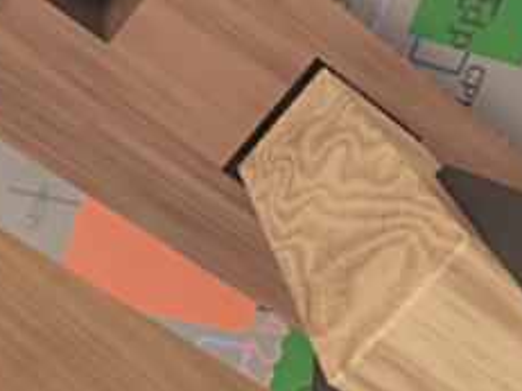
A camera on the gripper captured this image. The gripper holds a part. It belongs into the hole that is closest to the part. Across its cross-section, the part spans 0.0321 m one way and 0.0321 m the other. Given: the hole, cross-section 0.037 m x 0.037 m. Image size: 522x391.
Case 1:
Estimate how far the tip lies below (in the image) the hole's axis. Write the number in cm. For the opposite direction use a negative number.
-0.18

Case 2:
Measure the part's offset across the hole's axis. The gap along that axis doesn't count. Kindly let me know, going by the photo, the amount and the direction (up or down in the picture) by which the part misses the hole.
Up, 1.8 mm

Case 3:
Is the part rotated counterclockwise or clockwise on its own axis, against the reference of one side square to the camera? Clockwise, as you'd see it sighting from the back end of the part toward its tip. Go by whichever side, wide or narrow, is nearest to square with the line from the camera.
Counterclockwise

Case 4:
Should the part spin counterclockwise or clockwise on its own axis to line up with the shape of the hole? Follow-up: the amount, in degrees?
0 degrees

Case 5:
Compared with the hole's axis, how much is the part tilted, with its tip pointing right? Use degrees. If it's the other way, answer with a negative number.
0

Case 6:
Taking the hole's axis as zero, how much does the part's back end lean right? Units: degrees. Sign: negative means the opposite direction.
0

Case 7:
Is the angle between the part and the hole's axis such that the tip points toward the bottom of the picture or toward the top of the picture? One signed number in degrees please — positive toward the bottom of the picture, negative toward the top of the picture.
0

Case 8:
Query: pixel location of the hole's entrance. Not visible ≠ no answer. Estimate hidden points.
(322, 154)

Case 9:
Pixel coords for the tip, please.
(327, 152)

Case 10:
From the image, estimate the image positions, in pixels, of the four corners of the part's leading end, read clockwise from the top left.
(323, 70), (412, 139), (331, 229), (241, 165)

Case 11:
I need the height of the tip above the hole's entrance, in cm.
0.28 cm

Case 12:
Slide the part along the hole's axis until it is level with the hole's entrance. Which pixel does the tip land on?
(324, 147)
